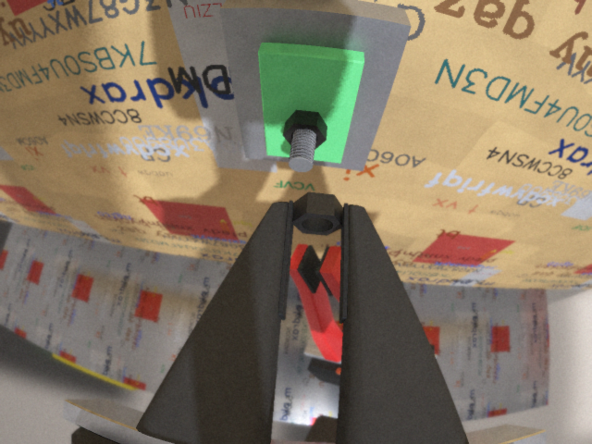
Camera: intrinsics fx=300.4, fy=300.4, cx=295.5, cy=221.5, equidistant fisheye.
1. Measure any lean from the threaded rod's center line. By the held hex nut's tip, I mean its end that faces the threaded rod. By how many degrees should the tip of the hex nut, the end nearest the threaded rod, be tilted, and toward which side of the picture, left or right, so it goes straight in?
2.5° to the right
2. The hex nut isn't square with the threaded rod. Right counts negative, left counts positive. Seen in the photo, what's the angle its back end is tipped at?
-2.5°
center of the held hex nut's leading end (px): [318, 204]
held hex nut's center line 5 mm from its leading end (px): [317, 219]
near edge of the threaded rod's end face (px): [300, 158]
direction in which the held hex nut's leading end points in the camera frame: [0.07, -0.89, 0.46]
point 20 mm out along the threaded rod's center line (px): [292, 223]
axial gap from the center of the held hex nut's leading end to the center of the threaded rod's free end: 13 mm
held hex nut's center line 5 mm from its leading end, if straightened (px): [316, 219]
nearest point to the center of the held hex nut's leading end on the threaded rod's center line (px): [295, 201]
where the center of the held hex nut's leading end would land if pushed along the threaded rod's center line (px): [321, 168]
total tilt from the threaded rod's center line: 3.2°
